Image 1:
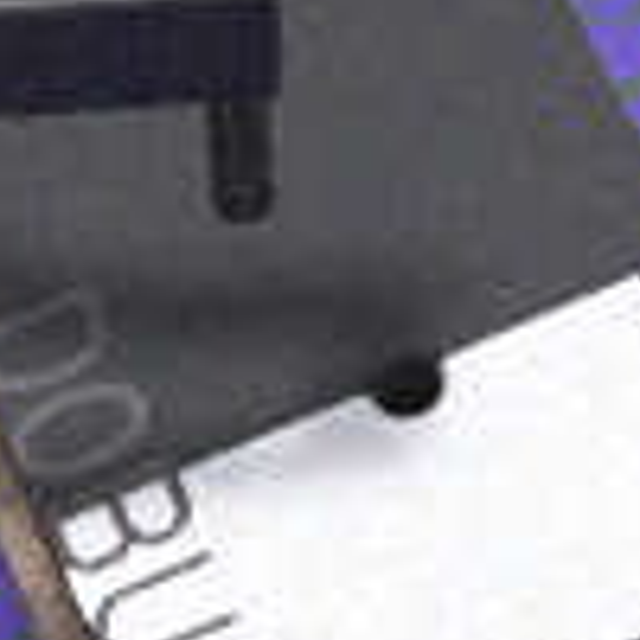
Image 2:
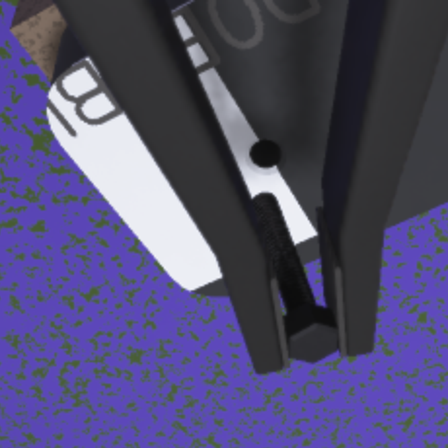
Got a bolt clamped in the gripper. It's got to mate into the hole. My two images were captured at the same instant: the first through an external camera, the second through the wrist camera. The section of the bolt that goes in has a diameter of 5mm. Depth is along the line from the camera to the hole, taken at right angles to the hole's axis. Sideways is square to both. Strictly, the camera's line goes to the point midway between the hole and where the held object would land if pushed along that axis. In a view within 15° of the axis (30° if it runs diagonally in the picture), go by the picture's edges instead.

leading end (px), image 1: x=244, y=206
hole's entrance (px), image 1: x=407, y=381
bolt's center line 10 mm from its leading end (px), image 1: x=236, y=116
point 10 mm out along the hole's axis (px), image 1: x=388, y=316
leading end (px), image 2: x=263, y=202
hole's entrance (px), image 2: x=265, y=156
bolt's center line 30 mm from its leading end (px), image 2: x=309, y=331
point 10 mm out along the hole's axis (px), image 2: x=267, y=186
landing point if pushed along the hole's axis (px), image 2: x=258, y=115
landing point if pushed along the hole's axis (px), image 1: x=300, y=394

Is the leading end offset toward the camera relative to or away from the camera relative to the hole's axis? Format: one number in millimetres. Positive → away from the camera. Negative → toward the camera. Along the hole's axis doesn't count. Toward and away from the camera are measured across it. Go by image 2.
-8.8

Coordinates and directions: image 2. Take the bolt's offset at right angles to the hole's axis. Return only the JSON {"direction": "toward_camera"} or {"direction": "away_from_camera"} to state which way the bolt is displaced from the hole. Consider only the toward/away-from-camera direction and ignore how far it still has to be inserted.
{"direction": "toward_camera"}

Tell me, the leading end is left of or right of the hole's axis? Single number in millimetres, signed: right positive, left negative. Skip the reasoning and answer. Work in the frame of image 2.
-0.9

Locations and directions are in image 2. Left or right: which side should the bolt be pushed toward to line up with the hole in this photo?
right

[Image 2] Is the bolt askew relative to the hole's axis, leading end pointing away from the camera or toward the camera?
toward

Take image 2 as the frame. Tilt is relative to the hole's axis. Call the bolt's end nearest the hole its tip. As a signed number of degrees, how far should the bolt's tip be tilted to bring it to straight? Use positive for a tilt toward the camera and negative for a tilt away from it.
-5.0°
